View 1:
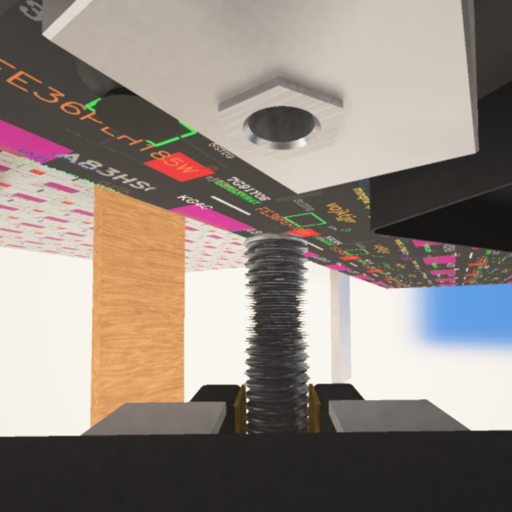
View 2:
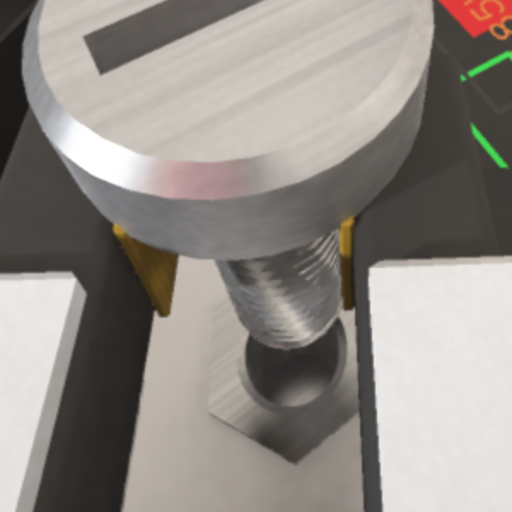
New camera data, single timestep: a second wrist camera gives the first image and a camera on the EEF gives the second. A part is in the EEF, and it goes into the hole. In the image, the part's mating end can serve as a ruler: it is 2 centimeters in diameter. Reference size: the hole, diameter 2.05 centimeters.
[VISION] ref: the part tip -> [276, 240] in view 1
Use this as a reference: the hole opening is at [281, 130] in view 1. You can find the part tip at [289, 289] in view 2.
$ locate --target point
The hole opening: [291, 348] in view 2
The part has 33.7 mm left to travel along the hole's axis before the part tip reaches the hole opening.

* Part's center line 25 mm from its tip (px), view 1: [276, 322]
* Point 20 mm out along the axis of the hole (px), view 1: [282, 194]
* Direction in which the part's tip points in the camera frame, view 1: [-0.01, -1.00, 0.04]
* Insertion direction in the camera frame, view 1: [-0.01, -1.00, 0.04]
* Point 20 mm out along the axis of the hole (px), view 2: [284, 318]
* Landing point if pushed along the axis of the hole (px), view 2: [300, 344]
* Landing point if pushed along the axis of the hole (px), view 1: [275, 131]
